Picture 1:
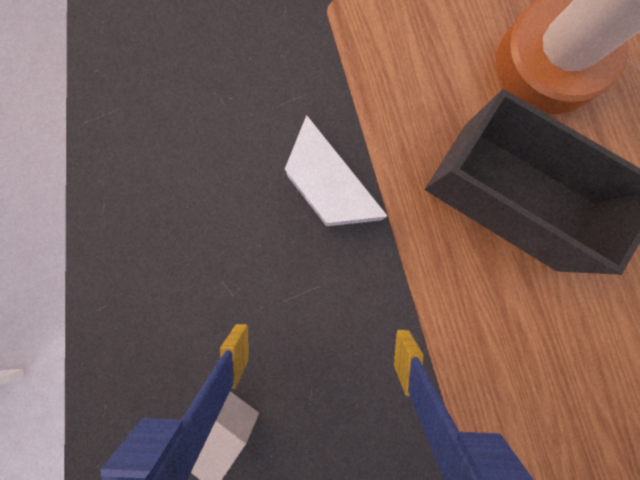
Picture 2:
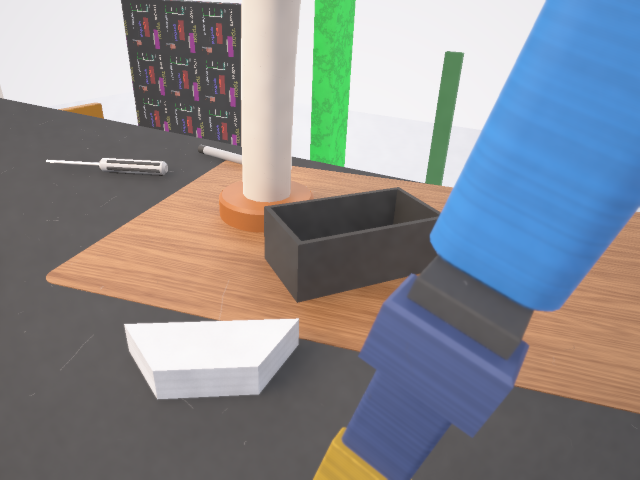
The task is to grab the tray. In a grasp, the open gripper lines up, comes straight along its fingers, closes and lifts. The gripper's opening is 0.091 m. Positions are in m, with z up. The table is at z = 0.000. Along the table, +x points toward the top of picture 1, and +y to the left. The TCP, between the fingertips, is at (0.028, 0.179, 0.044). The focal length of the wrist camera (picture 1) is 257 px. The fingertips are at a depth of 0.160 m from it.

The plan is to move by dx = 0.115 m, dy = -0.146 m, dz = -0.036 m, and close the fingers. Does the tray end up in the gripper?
No

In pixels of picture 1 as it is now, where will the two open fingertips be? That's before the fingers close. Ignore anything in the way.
(449, 179) and (566, 182)

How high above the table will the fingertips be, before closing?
0.008 m

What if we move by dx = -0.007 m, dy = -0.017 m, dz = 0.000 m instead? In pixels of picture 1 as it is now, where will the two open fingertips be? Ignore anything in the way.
(275, 354) and (423, 360)

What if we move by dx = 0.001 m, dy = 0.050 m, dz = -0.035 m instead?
(196, 326) and (315, 331)

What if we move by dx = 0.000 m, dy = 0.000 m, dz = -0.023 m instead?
(257, 332) and (386, 337)

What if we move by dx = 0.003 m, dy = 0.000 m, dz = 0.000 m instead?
(248, 338) and (395, 343)

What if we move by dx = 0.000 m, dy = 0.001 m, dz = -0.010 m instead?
(250, 338) and (389, 343)

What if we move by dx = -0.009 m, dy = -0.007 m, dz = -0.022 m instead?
(266, 345) and (396, 350)
